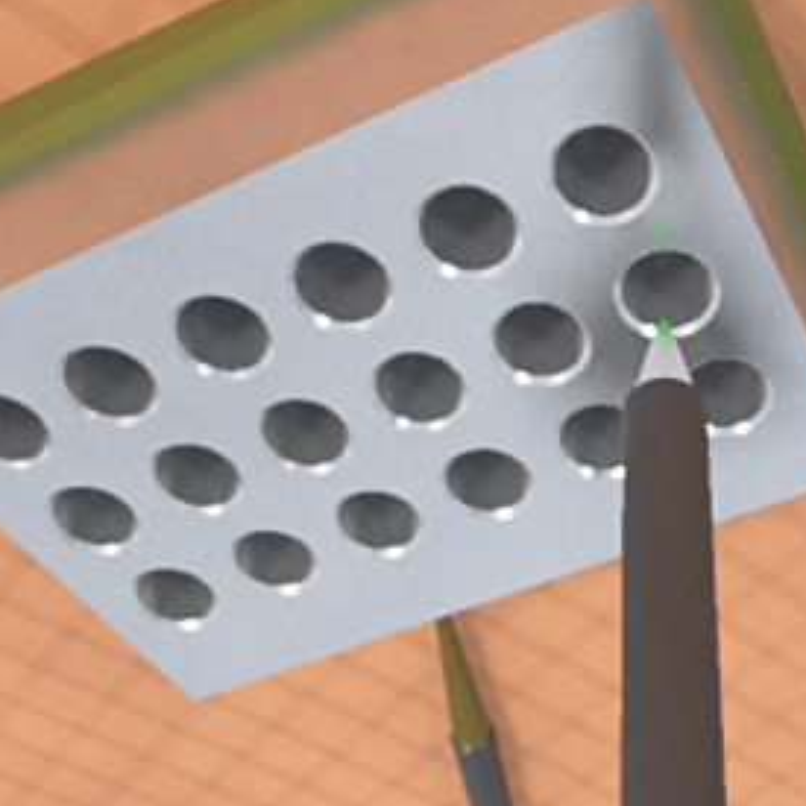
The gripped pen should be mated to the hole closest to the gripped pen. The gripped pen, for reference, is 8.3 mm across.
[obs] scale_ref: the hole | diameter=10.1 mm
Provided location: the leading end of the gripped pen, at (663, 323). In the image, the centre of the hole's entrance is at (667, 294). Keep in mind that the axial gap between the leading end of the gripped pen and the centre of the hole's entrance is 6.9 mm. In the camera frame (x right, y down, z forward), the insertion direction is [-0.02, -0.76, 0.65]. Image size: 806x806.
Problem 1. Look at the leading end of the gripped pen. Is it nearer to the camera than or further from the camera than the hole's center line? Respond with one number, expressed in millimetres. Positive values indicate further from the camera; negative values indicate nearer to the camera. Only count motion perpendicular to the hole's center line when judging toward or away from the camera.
-1
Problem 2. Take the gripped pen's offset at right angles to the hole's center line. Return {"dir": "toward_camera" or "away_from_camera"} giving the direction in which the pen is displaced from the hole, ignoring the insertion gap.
{"dir": "toward_camera"}
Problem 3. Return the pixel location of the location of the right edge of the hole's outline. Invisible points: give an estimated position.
(714, 293)
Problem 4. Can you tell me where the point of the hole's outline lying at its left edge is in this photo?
(620, 295)
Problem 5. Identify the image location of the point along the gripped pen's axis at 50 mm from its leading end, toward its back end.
(671, 691)
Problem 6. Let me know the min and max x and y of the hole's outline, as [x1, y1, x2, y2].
[620, 253, 714, 332]
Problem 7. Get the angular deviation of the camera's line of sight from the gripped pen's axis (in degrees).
36.3 degrees
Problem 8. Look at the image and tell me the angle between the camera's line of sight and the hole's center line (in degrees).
35.3 degrees
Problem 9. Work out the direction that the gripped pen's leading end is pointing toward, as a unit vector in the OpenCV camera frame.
[-0.02, -0.76, 0.65]
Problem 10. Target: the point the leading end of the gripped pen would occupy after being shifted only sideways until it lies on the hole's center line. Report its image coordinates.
(668, 333)
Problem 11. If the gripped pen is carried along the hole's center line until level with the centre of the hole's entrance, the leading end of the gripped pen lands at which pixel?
(662, 284)
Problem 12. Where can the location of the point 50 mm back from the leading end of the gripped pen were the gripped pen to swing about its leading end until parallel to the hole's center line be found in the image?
(671, 691)
